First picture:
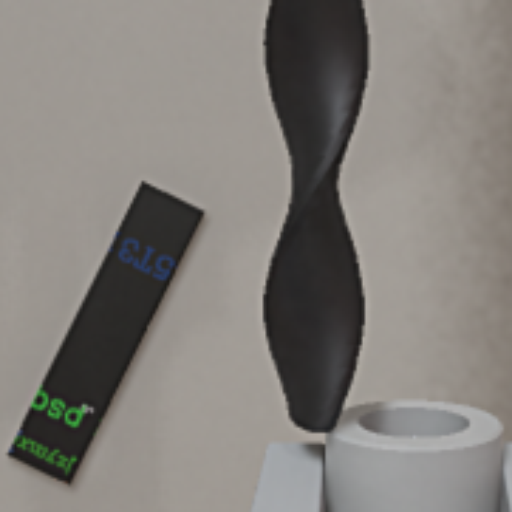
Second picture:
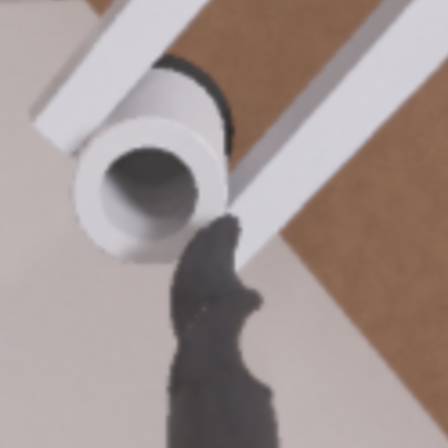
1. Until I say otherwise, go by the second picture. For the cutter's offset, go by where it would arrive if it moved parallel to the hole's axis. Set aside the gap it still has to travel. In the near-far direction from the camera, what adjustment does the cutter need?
Move it nearer the camera.
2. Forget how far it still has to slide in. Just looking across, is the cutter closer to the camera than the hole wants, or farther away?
farther away
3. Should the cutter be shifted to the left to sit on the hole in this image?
Yes
